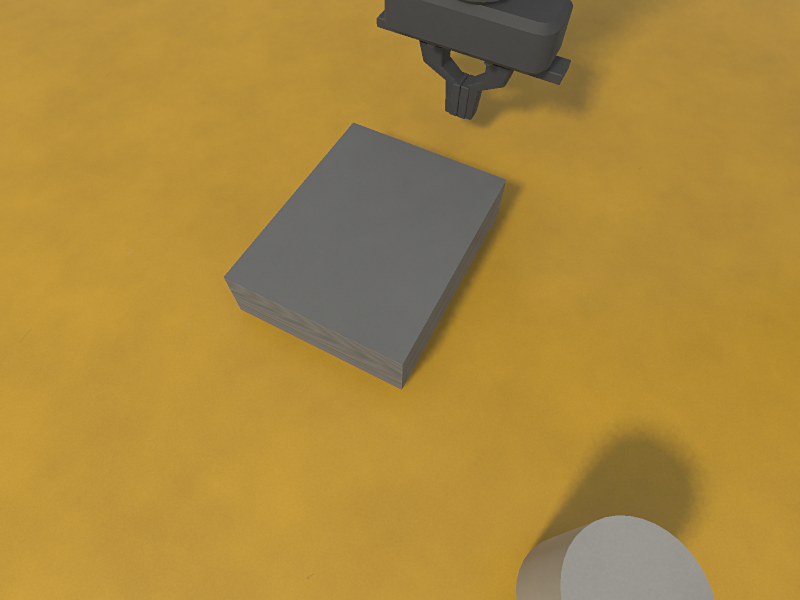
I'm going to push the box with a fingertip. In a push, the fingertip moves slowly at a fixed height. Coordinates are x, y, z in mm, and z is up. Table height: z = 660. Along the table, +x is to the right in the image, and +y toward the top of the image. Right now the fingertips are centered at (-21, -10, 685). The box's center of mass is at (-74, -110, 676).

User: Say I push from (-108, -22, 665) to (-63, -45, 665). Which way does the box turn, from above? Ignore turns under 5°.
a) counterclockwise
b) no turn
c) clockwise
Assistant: c
